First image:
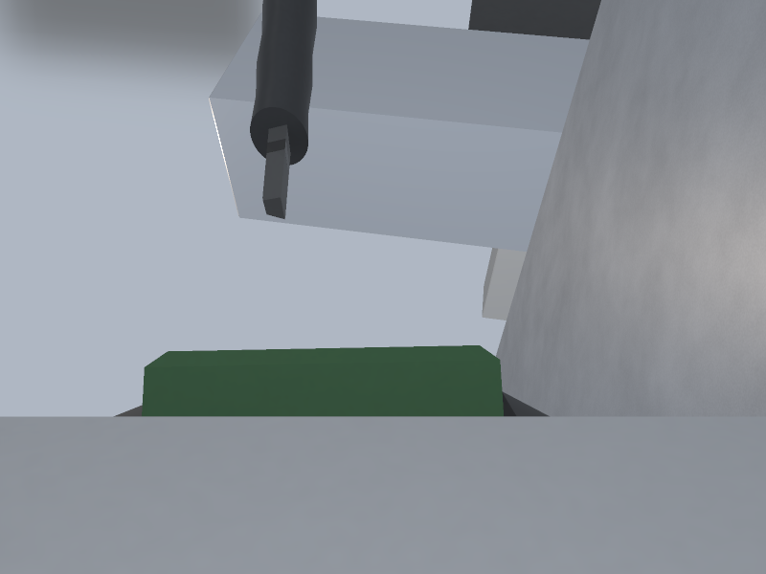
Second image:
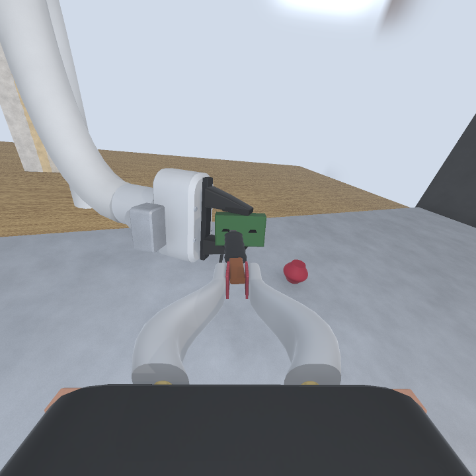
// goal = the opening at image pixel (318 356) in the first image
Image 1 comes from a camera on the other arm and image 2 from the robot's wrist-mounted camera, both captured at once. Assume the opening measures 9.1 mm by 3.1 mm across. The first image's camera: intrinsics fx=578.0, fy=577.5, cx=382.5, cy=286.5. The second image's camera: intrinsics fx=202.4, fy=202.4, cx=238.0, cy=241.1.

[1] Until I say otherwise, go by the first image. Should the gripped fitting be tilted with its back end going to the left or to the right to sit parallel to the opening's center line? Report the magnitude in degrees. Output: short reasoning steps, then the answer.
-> Leading end at [273, 208]
30 mm back along its center line: [290, 12]
If it were straight, that would be at [276, 2]
The difference has a component of 14.4 px to the right
At about 7.22 px/mm, that's 14.4 / 7.22 = 2.0 mm
Its back end leans asin(2.0 / 30) = 4° that way, so its leading end points to the left
Answer: left, 4°
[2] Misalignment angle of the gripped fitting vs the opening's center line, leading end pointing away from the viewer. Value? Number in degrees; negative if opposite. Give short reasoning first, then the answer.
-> Leading end at [273, 208]
30 mm back along its center line: [290, 12]
If it were straight, that would be at [276, 2]
The difference has a component of 7.5 px away from the viewer
At about 4.7 px/mm, that's 7.5 / 4.7 = 1.6 mm
Its back end leans asin(1.6 / 30) = 3° that way, so its leading end points toward the viewer
Answer: -3
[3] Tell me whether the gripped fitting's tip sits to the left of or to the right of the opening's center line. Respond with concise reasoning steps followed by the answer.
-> Leading end at [273, 208], opening at [318, 356]
Gap along the axis ≈ 19.8 mm
Pushed straight in, it lands at [271, 361]
Its miss has a component of 46.0 px to the left
Scale that way ≈ 8.66 px/mm
Offset = 46.0 / 8.66 = 5.3 mm
Answer: left
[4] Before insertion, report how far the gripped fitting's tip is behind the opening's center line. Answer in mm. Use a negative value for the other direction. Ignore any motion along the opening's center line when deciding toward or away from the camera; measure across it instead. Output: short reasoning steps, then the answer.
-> The first image: leading end at [273, 208], opening at [318, 356]
The second image: leading end at [233, 231], opening at [225, 230]
Let g be the gap along the axis, d the offset away from the first image's camera, and s the offset to the right in the first image
s ≈ -5.3 mm
In the first image it looks 19.1 mm out along the axis: 1.0 g - 0.08 d = 19.1
In the second image it looks 6.5 mm across the axis (right is positive): 0.97 d + 0.24 s = 6.5
Solving: g = 19.7 mm, d = 8.0 mm
Answer: 8.0
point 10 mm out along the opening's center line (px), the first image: [317, 268]
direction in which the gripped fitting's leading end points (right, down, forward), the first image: [-0.03, 0.97, -0.25]
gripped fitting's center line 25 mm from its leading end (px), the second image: [234, 243]
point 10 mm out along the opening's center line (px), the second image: [225, 233]
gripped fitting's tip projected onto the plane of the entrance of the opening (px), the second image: [233, 224]
